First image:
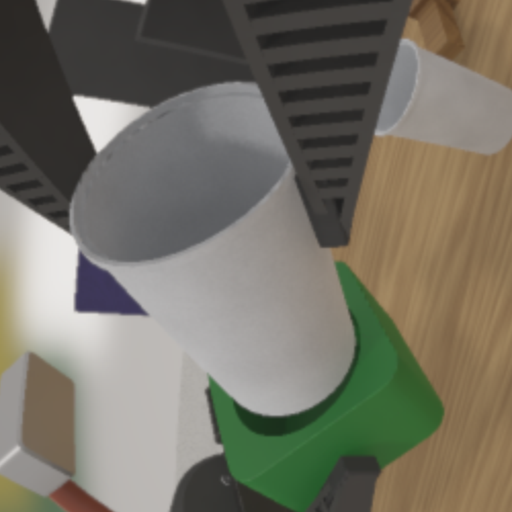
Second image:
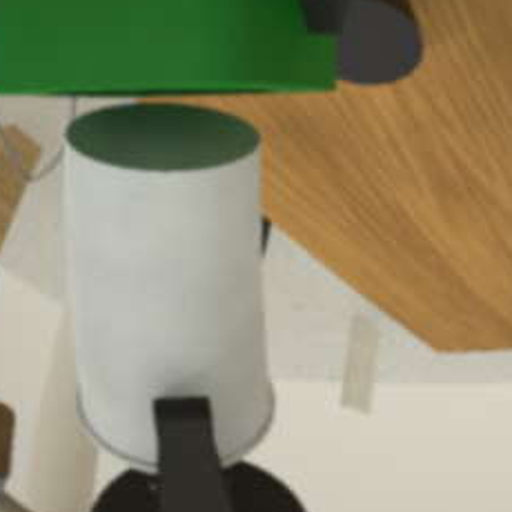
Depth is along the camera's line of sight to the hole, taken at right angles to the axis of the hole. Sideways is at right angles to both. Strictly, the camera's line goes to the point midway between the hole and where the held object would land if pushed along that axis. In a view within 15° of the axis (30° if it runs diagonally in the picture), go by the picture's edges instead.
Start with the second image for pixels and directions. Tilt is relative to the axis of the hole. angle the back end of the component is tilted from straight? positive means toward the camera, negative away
-18°
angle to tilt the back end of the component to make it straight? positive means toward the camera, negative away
+18°
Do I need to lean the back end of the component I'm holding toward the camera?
Yes.
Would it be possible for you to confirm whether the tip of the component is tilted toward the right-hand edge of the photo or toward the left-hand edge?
It is tilted toward the right-hand edge.
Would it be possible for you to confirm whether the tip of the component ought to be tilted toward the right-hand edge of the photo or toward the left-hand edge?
It ought to be tilted toward the left-hand edge.
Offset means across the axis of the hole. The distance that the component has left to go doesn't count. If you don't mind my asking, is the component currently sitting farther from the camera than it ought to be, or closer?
farther
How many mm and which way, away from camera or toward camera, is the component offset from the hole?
3 mm away from the camera.
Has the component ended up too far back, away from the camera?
Yes
